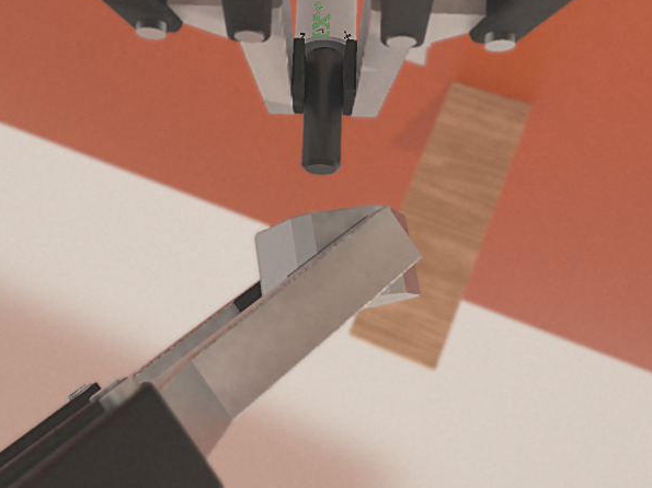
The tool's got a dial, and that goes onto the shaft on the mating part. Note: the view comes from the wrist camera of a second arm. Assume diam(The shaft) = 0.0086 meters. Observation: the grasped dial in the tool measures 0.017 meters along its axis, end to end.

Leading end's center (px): [330, 225]
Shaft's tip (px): [320, 169]
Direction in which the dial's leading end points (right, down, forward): [-0.16, -0.95, 0.25]
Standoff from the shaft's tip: 12.9 mm
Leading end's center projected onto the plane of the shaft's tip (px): [331, 166]
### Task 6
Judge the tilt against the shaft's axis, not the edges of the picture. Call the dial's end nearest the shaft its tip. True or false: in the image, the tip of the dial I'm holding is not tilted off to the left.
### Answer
False
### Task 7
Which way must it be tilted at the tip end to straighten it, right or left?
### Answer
right
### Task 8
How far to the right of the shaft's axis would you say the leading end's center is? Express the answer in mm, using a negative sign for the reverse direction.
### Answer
2.3
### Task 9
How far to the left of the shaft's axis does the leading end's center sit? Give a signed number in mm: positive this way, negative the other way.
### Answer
-2.3
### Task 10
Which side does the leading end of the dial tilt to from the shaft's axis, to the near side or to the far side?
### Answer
Near side
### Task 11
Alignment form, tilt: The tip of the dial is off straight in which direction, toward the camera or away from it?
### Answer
The tip is off straight by 3.6° toward the camera.
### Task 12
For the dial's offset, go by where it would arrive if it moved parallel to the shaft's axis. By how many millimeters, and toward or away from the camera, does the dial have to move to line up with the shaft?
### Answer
2.3 mm away from the camera.
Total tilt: 11.6°
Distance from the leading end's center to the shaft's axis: 3.3 mm
